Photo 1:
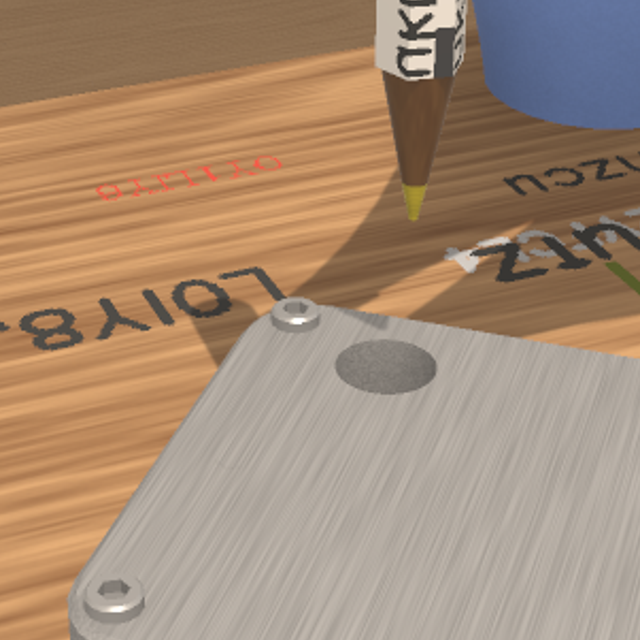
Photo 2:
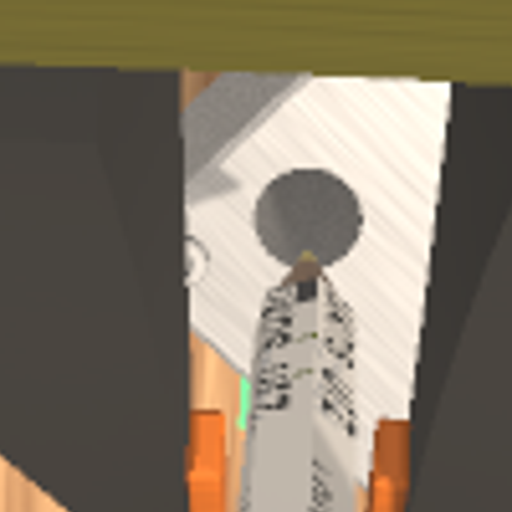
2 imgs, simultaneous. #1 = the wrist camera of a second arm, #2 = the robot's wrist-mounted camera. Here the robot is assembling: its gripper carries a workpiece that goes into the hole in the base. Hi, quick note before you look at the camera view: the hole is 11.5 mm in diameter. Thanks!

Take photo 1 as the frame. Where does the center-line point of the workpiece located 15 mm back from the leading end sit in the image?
[418, 90]
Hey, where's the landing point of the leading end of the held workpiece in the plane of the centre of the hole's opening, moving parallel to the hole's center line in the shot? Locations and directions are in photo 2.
[310, 195]
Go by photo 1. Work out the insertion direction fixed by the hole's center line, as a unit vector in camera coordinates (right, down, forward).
[0.00, 0.87, 0.49]
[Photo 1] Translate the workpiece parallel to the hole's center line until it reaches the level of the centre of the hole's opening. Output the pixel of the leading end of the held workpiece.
[407, 361]
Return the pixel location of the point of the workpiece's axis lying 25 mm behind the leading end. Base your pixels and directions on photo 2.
[303, 353]
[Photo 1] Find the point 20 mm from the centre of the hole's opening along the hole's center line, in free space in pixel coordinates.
[391, 207]
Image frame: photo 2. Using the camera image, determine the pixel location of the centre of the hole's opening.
[308, 219]
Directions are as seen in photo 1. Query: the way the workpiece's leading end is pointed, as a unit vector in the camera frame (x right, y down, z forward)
[0.00, 0.87, 0.49]
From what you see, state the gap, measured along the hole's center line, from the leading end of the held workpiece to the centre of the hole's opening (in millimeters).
18
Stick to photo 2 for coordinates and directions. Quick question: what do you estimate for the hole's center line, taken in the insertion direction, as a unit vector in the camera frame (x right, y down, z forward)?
[0.02, -0.48, 0.88]
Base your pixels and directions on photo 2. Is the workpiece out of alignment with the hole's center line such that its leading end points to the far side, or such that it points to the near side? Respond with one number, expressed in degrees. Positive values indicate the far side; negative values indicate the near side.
0
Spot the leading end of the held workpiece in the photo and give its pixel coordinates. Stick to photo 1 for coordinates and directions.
[413, 218]
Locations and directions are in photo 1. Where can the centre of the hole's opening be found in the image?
[385, 366]
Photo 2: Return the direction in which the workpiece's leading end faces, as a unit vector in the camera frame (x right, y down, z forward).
[0.02, -0.48, 0.88]
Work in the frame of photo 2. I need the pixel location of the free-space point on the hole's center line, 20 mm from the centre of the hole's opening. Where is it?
[304, 286]
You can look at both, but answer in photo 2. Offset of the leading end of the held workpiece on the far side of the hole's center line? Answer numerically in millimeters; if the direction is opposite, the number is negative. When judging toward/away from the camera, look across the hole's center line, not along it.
-3
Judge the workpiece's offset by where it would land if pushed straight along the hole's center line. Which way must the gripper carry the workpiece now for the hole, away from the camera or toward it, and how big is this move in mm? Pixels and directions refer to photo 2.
Away from the camera, 3 mm.
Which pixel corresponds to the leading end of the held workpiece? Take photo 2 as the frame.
[307, 255]
